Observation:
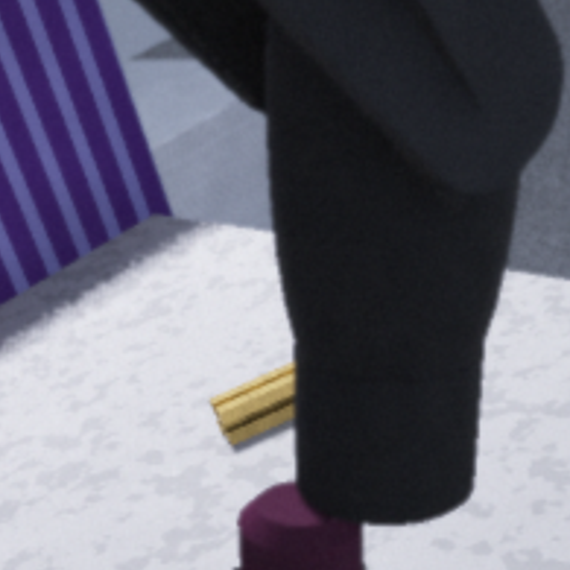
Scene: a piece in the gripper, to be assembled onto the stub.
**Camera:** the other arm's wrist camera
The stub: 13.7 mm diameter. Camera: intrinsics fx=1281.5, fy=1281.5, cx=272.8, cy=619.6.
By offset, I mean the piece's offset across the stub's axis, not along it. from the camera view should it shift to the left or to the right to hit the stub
to the left
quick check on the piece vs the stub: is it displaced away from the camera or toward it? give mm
away from the camera, 3.9 mm
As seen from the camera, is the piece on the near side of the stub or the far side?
far
